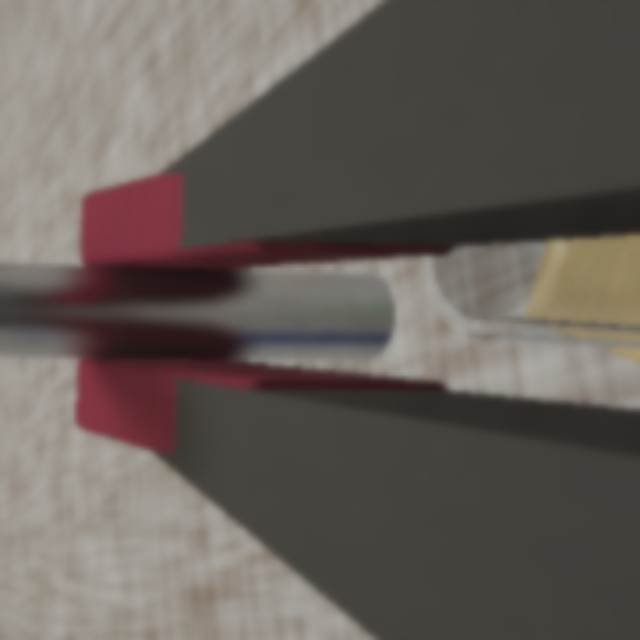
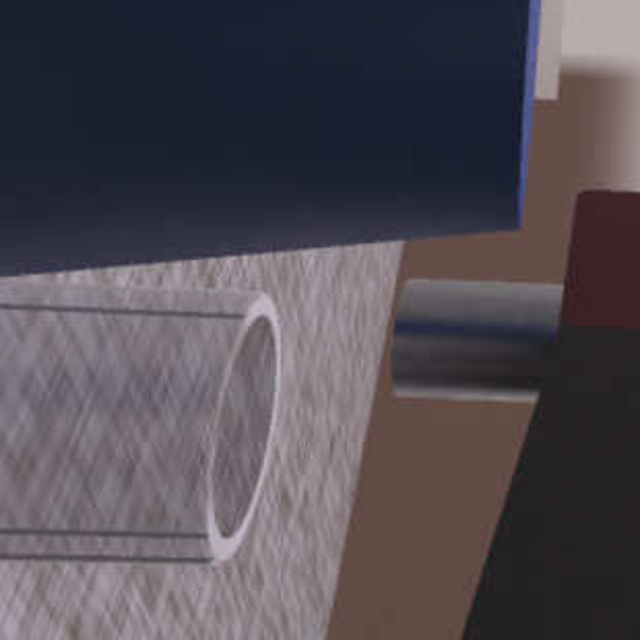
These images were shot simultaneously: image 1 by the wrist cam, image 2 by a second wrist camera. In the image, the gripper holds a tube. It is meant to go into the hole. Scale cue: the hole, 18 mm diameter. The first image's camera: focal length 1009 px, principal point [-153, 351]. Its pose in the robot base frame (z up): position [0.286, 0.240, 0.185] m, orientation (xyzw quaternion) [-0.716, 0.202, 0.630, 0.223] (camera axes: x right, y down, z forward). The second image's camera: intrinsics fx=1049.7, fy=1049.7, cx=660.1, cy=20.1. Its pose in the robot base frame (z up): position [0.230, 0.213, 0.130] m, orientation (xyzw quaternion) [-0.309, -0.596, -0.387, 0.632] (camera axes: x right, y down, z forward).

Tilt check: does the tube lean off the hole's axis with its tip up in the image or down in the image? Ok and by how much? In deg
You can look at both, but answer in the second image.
0°
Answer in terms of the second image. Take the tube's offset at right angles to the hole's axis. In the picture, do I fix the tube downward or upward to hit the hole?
Fix it downward in the picture.
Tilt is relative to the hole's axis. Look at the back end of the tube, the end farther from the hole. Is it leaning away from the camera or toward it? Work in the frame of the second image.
Toward it
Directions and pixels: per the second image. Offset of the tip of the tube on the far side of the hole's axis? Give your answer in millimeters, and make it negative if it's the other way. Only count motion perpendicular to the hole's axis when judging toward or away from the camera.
-6.0
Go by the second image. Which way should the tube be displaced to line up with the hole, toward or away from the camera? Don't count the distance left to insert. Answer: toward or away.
away
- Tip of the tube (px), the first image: [364, 316]
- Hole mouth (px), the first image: [489, 237]
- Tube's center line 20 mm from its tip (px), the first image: [191, 313]
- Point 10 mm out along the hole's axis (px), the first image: [402, 230]
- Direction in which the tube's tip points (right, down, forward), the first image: [0.99, 0.01, 0.17]
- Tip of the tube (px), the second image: [404, 336]
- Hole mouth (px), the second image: [247, 422]
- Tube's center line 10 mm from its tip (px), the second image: [523, 341]
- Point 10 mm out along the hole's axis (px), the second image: [365, 426]
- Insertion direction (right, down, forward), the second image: [-0.99, -0.07, -0.10]
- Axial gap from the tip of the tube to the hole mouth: 13.2 mm
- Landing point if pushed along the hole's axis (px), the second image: [244, 330]
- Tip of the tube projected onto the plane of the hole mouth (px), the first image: [478, 325]
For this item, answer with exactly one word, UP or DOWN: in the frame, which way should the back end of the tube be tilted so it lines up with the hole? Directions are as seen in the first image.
UP
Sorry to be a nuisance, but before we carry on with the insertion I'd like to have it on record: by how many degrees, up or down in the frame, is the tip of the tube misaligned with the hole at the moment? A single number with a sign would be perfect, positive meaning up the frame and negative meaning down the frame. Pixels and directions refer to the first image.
+3°
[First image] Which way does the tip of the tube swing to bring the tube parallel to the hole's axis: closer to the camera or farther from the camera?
Closer
